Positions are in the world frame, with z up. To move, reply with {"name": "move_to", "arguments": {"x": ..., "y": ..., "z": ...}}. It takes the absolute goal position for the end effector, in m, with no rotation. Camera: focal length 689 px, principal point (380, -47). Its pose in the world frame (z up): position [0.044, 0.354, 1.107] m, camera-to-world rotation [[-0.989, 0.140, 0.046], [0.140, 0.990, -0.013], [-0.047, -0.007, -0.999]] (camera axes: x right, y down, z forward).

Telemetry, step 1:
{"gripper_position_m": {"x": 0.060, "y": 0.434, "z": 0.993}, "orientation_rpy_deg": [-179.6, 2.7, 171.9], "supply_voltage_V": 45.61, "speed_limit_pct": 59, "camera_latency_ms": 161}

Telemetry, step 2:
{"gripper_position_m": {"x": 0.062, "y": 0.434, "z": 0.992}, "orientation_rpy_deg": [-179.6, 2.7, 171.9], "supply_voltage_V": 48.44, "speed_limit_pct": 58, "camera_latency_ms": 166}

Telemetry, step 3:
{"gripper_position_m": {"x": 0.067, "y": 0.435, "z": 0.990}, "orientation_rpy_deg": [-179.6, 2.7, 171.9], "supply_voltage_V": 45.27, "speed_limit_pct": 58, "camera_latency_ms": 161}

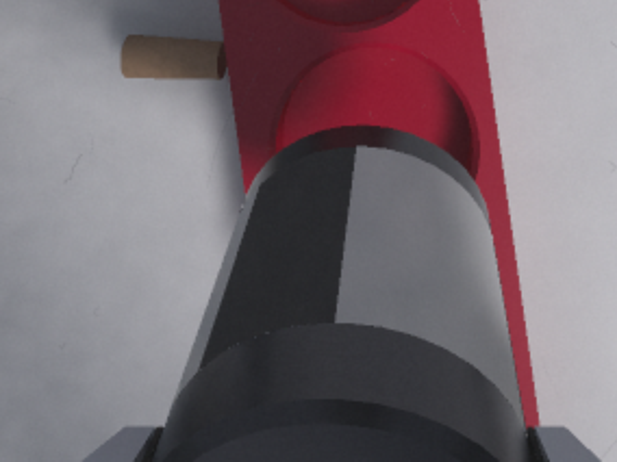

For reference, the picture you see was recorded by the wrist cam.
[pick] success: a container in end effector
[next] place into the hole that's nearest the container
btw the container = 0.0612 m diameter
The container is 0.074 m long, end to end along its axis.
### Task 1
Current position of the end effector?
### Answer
{"x": 0.067, "y": 0.435, "z": 0.990}

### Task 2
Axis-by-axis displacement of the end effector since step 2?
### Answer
{"x": 0.005, "y": 0.001, "z": -0.002}

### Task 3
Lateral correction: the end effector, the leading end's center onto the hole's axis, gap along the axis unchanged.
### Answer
{"name": "move_to", "arguments": {"x": 0.066, "y": 0.427, "z": 0.990}}

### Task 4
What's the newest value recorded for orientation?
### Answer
[-179.6, 2.7, 171.9]
